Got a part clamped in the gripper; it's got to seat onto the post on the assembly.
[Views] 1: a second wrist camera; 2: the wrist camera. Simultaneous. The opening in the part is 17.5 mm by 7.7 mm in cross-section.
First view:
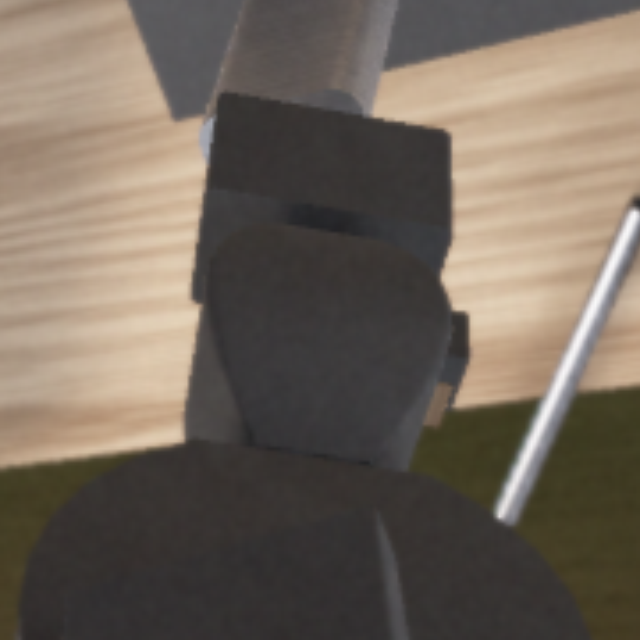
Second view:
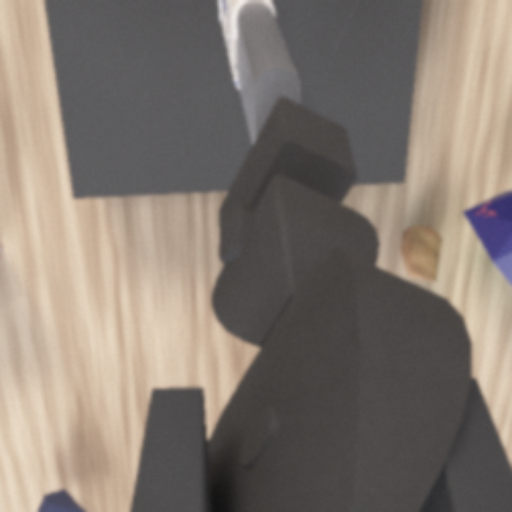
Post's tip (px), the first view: (282, 136)
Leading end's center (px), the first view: (323, 167)
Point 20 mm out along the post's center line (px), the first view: (246, 262)
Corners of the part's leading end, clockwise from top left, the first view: (218, 88), (453, 129), (419, 240), (201, 204)
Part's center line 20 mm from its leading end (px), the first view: (315, 304)
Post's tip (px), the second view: (277, 124)
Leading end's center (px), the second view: (280, 171)
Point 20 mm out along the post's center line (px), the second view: (292, 171)
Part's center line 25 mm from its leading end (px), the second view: (291, 257)
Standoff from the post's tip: 6.7 mm
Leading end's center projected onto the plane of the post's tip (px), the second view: (276, 156)
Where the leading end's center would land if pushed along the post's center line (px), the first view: (333, 128)
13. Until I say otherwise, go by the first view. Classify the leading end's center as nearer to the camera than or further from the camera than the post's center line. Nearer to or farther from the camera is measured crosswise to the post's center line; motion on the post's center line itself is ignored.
Nearer
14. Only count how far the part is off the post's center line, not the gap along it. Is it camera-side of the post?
Yes.
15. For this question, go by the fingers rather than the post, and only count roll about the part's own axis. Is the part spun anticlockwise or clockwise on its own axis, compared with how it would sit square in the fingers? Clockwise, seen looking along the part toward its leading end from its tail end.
Clockwise
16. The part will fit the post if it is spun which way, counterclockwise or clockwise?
counterclockwise
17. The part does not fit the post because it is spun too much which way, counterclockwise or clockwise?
clockwise
